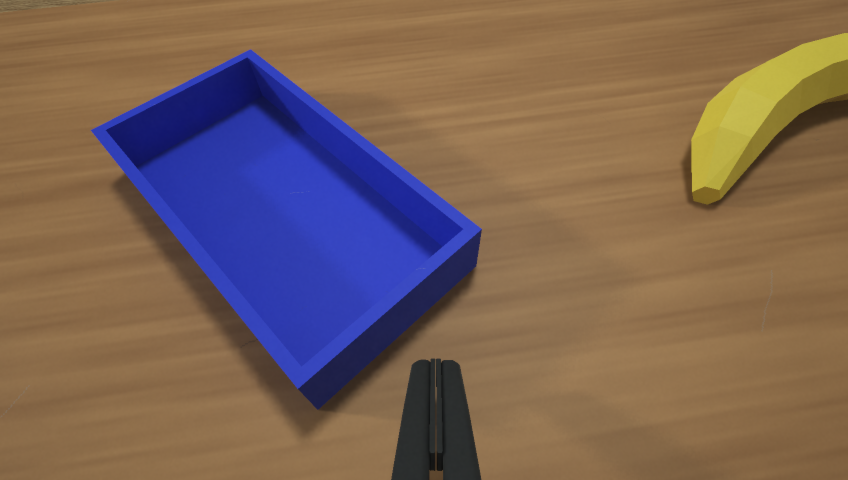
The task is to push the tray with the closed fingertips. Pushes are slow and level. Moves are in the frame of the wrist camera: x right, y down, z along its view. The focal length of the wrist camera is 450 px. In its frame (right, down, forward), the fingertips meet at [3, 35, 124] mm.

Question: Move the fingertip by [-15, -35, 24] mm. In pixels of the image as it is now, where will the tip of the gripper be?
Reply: [387, 238]

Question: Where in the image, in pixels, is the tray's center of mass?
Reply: [281, 202]

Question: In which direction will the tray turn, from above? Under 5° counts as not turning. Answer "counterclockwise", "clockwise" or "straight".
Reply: counterclockwise

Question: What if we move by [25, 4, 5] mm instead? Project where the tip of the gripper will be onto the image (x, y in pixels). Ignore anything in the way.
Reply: [524, 377]

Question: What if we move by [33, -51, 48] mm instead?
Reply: [518, 198]
